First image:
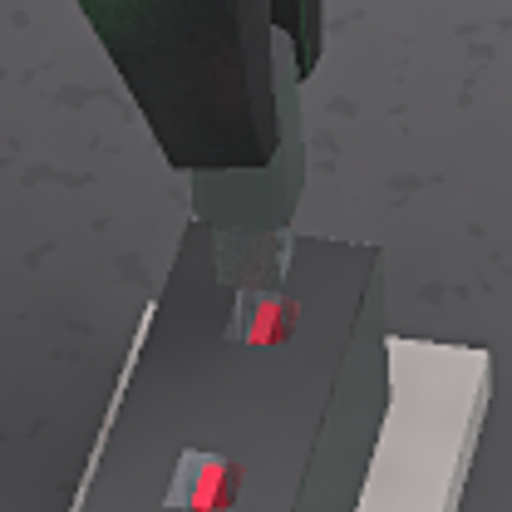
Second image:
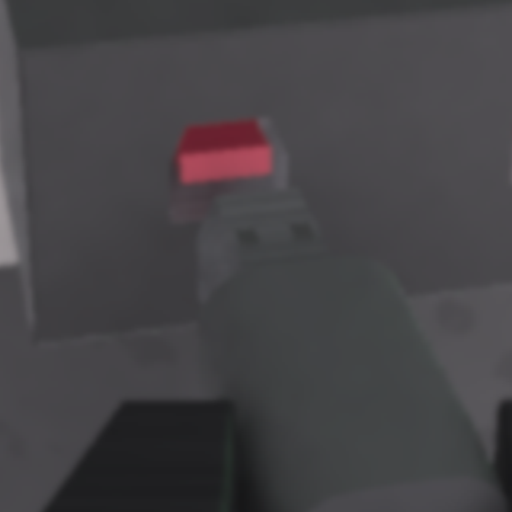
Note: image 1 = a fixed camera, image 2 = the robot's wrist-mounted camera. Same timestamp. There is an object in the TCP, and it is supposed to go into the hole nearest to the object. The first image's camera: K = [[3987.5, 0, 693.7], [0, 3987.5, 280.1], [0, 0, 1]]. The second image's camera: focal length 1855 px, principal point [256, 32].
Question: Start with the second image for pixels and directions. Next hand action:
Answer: It's lined up and straight, so push it straight in.
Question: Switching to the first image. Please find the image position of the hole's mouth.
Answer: [263, 318]
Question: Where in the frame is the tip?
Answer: [256, 265]
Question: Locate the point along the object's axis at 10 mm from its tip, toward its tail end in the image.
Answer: [251, 205]
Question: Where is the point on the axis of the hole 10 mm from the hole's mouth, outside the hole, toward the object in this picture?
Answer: [257, 260]
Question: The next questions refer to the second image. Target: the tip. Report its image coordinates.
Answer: [255, 237]
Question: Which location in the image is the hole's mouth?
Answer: [228, 169]
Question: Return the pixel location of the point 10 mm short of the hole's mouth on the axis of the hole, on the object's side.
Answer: [258, 243]
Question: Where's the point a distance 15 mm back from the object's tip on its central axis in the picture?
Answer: [310, 367]
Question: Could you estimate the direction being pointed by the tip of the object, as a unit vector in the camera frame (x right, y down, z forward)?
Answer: [-0.22, -0.42, 0.88]
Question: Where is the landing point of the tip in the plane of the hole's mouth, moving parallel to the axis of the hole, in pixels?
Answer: [228, 171]
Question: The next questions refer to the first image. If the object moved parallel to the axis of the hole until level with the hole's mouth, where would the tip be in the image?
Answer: [262, 318]
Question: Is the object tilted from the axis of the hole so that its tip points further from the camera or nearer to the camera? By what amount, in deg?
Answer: 0°
